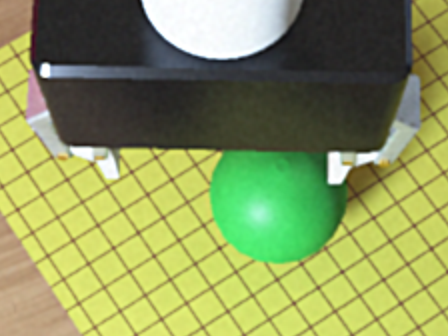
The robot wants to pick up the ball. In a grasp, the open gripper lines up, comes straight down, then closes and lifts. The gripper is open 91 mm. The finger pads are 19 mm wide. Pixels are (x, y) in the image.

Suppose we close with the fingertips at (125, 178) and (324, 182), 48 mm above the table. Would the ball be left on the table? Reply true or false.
true
